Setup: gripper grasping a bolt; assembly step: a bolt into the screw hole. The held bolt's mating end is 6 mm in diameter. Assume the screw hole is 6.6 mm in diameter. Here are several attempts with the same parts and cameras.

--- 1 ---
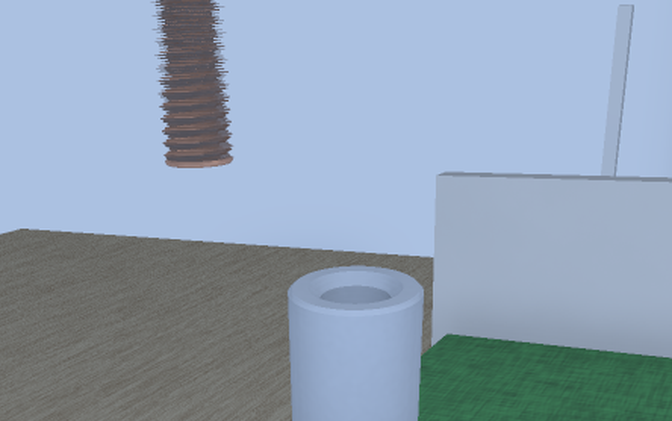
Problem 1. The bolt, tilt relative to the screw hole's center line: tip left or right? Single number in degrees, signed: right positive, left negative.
0

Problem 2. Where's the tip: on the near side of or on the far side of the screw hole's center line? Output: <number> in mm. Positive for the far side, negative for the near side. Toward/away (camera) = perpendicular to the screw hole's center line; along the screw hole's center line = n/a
0

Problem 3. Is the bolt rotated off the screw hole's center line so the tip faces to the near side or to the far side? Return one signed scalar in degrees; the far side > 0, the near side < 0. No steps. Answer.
-4

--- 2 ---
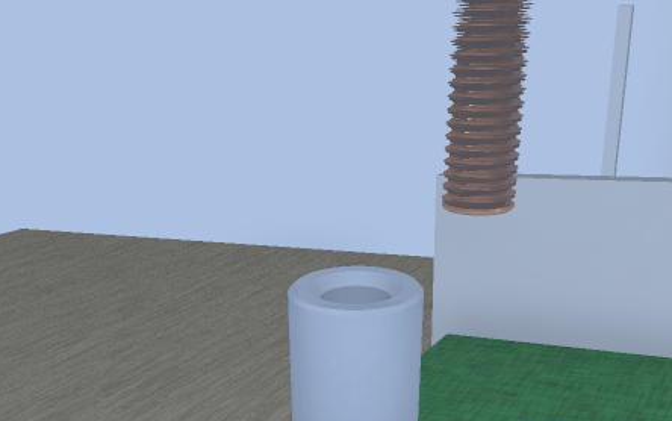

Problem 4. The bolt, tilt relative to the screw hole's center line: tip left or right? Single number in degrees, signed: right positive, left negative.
0

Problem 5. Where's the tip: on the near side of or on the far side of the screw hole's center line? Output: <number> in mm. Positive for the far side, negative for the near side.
-5

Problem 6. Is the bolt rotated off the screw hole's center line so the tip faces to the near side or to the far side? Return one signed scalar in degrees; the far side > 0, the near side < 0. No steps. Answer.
-2

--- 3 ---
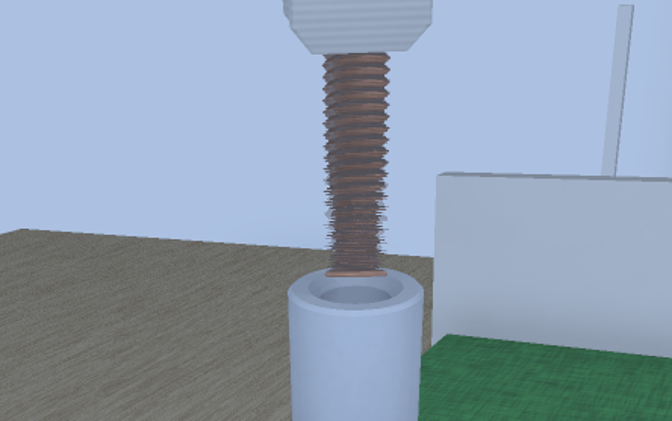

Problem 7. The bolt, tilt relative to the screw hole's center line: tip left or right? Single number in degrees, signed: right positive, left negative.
0

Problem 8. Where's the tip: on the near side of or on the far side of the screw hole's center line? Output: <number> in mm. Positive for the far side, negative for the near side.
0

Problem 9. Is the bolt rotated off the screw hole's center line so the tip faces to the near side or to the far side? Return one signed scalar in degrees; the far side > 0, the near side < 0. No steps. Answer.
-18

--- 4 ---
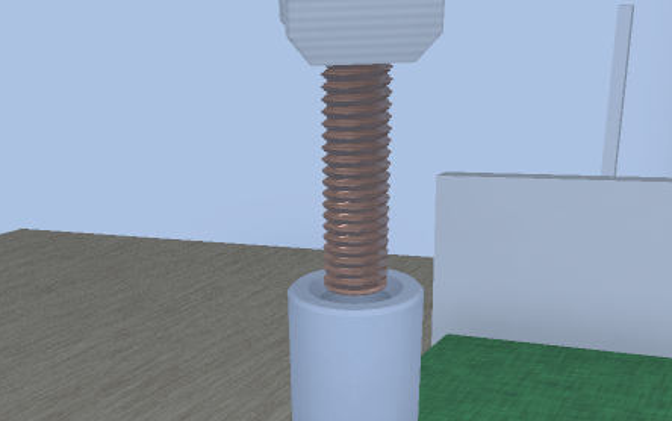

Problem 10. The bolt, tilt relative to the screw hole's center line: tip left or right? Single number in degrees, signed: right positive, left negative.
0

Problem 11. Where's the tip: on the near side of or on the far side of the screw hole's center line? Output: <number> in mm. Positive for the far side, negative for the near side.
0

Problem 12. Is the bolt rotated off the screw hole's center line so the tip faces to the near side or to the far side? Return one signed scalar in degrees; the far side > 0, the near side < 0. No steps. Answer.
0
